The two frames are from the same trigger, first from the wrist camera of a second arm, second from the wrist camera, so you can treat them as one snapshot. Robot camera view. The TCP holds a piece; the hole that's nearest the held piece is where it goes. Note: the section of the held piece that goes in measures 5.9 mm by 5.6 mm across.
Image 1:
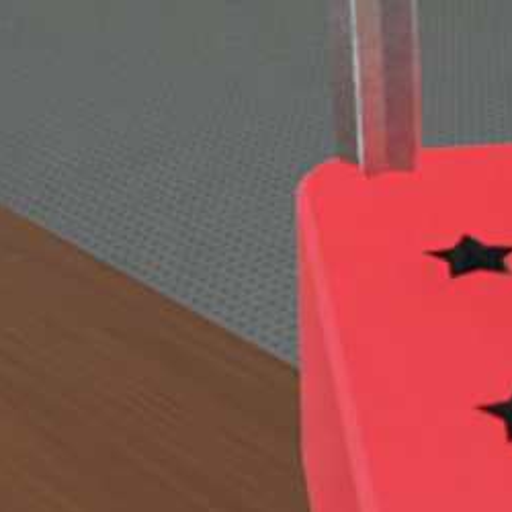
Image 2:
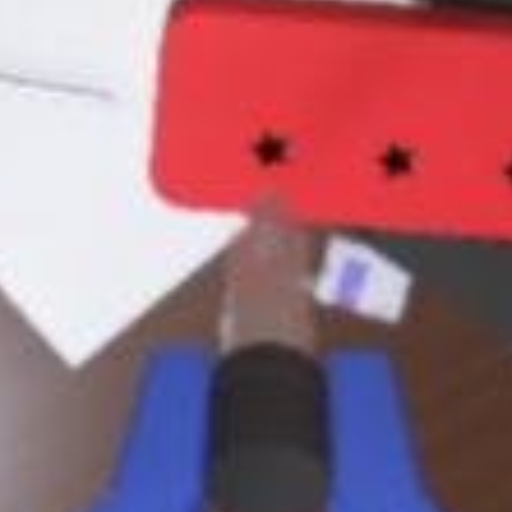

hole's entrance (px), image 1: (474, 256)
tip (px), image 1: (382, 162)
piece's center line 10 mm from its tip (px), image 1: (375, 14)
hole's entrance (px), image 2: (270, 149)
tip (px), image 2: (267, 203)
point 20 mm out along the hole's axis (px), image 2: (273, 185)
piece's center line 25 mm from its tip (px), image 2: (267, 265)
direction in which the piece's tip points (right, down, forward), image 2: [0.01, -0.22, 0.97]
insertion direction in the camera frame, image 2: [-0.01, -0.17, 0.98]
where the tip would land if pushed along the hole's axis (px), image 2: (266, 190)
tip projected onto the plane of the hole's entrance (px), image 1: (380, 262)
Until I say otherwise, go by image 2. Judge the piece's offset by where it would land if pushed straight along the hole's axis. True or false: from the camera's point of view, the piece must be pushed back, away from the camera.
False
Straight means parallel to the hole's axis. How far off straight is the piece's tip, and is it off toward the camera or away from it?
2.8°, toward the camera
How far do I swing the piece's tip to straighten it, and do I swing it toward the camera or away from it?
2.8°, away from the camera
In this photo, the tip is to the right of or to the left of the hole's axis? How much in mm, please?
1.2 mm left
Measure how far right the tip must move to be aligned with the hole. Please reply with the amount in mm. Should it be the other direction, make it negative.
1.2
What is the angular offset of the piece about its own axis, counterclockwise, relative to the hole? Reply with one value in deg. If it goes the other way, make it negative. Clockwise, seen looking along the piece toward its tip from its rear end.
4.2
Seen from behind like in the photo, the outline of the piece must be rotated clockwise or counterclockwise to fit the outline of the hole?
clockwise
